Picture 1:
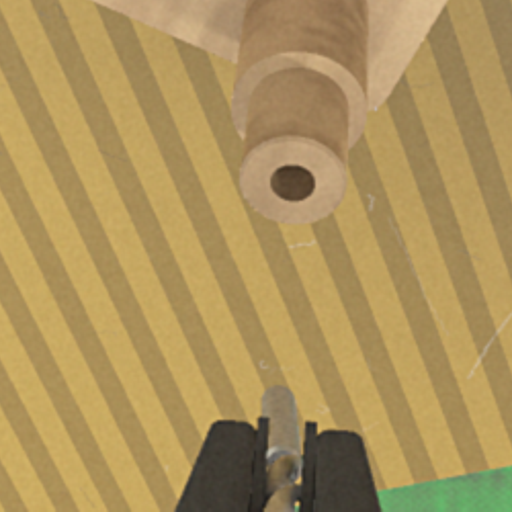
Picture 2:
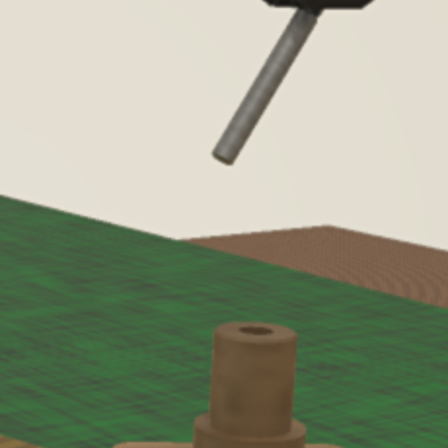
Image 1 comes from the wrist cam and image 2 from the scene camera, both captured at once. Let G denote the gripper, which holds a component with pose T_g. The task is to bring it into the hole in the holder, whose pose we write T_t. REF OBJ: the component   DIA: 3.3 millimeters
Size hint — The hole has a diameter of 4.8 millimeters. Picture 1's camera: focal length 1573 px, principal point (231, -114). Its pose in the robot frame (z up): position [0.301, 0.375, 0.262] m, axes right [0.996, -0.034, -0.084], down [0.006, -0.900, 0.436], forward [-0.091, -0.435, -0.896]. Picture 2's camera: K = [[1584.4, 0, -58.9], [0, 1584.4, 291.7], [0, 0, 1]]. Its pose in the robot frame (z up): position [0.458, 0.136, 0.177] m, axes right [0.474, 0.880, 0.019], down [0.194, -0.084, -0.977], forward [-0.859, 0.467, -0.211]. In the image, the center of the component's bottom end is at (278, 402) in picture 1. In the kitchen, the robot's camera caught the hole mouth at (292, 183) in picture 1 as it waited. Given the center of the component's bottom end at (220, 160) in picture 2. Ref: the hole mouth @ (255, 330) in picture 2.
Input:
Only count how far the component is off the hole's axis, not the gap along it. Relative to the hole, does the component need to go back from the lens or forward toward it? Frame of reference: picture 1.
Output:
Forward toward the lens, 7.4 mm.
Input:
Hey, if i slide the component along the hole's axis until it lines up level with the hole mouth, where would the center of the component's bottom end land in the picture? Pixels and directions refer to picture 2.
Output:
(211, 335)
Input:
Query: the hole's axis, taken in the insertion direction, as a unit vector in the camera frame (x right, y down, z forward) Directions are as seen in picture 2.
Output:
[-0.02, 0.98, 0.21]
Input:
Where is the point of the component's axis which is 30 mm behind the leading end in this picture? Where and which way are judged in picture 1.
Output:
(283, 494)
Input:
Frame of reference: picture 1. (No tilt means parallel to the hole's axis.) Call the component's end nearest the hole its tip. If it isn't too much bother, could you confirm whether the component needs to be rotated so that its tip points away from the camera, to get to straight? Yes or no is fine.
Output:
No
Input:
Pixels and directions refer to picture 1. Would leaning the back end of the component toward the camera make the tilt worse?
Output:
Yes
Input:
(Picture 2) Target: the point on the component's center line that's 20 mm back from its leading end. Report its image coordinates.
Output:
(298, 30)
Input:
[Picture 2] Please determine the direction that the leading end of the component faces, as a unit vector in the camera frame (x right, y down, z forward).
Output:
[-0.51, 0.86, 0.00]
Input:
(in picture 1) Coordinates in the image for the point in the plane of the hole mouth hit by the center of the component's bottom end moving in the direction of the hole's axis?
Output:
(291, 240)
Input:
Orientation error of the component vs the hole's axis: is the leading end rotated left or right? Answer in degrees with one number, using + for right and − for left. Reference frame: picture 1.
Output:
-2
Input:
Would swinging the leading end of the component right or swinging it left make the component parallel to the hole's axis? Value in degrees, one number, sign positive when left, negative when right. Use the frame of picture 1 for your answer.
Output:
-2
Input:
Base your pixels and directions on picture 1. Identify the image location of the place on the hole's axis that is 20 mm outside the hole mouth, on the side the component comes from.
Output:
(282, 312)
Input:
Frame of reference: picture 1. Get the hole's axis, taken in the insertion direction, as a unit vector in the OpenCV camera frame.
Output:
[0.08, -0.44, 0.90]
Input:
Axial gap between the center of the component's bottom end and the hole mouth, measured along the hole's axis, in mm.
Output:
23.7 mm
